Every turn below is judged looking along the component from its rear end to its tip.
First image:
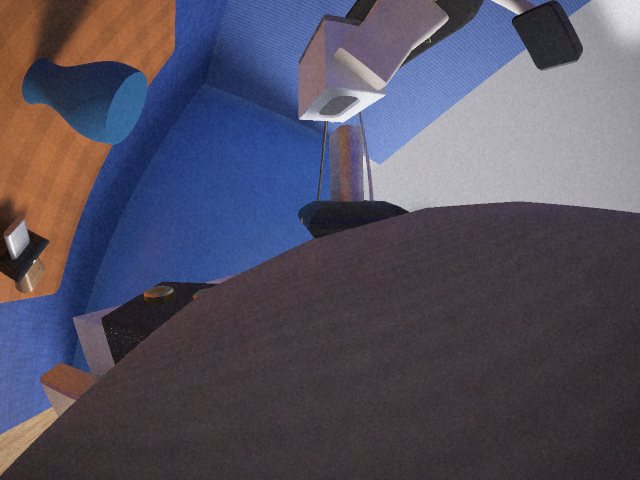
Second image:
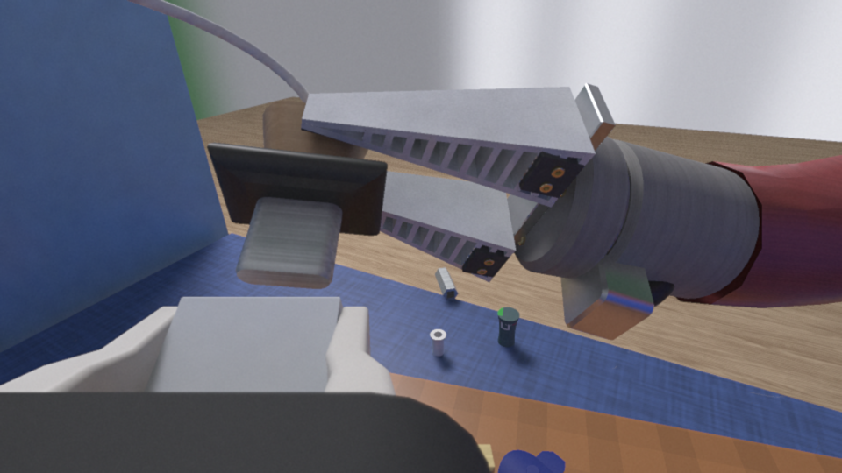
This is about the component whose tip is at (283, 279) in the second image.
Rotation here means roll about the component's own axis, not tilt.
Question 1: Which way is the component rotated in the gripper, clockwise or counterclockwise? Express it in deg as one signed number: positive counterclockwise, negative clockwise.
-8
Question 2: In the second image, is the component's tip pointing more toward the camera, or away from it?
toward
